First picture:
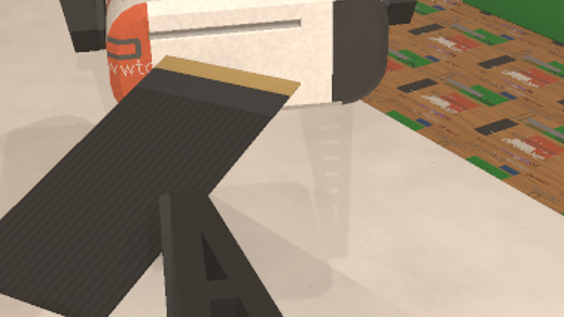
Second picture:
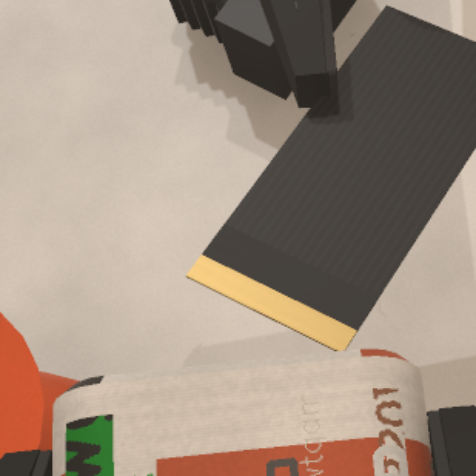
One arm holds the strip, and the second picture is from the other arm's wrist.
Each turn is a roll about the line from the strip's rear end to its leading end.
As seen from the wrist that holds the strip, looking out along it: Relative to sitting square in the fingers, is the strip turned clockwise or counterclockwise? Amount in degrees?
2 degrees counterclockwise
